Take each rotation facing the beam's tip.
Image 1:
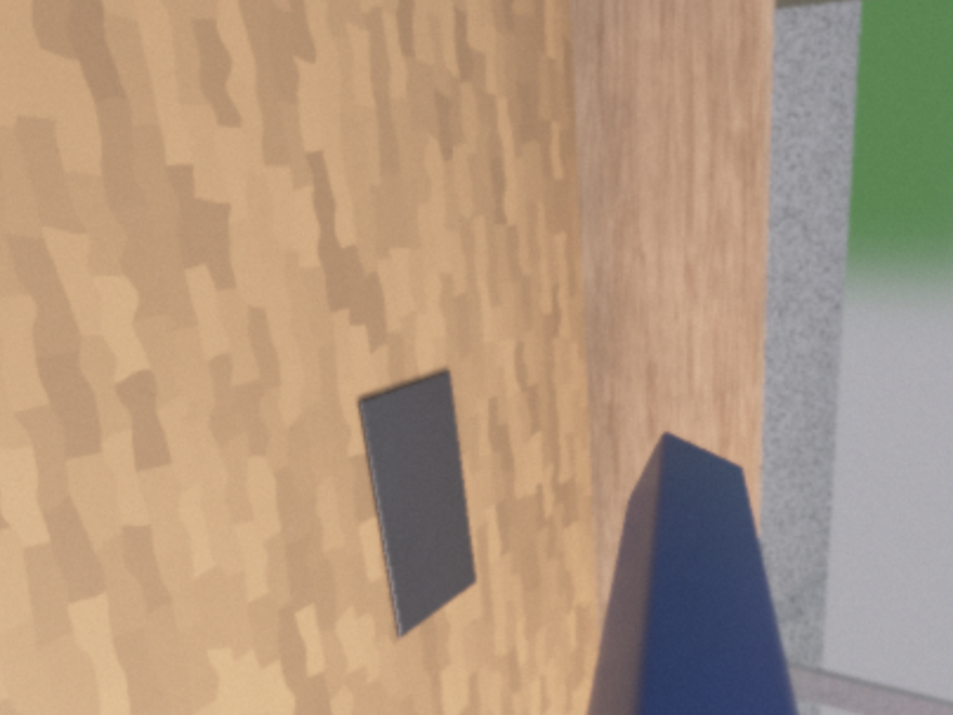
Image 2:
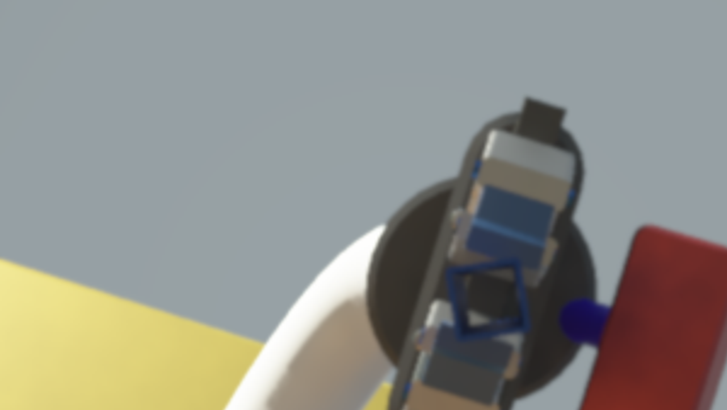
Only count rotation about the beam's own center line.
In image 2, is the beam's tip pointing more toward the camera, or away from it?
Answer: toward

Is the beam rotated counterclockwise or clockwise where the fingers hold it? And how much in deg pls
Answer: 26.2° counterclockwise
